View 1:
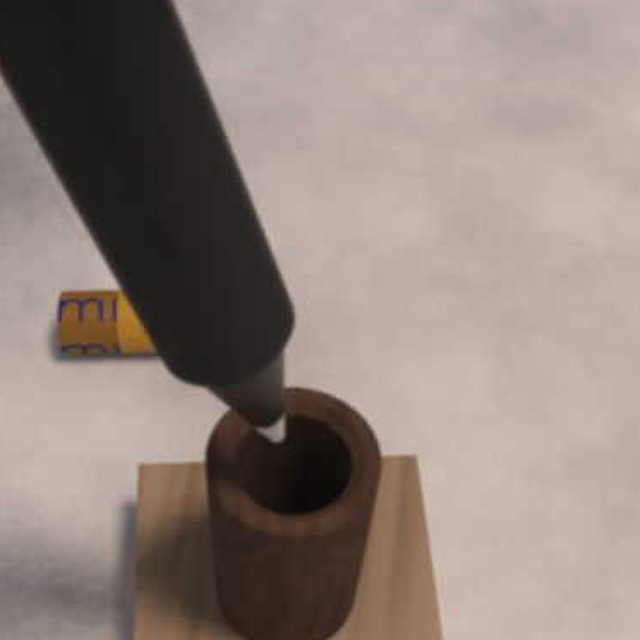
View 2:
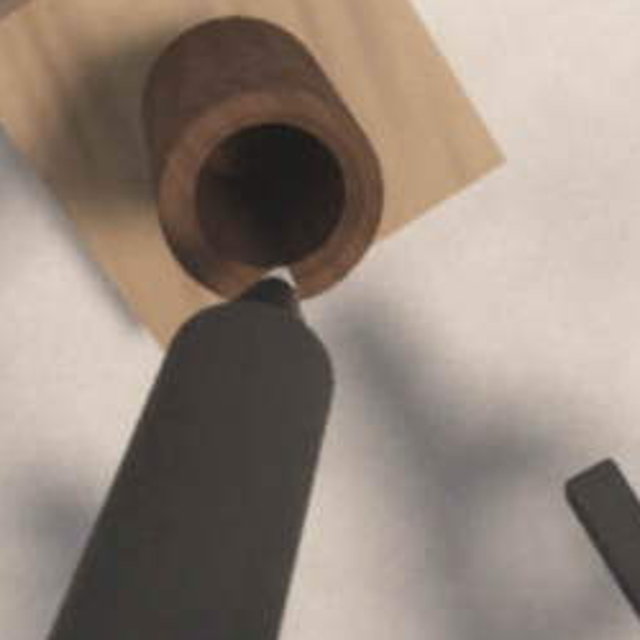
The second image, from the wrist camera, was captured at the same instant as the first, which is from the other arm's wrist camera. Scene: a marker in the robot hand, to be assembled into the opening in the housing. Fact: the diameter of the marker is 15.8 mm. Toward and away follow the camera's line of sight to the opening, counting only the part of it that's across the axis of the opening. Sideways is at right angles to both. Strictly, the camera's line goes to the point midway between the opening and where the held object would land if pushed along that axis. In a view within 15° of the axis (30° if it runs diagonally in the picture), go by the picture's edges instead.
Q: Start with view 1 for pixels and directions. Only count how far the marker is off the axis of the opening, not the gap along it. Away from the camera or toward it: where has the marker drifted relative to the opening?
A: Toward it
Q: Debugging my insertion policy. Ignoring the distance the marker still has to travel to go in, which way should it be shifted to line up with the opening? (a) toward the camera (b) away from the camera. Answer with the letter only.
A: b
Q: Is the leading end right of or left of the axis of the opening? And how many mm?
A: 2.2 mm left
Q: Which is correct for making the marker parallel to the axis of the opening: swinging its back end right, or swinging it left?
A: right
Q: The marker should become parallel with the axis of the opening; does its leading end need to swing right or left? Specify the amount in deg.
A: 16° left
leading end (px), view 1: [277, 436]
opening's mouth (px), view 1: [293, 456]
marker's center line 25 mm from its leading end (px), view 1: [216, 309]
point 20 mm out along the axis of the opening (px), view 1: [298, 368]
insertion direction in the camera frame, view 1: [-0.03, 0.57, 0.82]
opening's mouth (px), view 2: [271, 201]
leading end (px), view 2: [281, 273]
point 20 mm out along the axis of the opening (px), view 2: [295, 260]
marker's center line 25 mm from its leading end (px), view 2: [242, 396]
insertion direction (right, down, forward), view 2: [-0.05, -0.31, 0.95]
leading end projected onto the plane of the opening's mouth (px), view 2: [269, 241]
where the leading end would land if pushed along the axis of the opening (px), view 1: [276, 480]
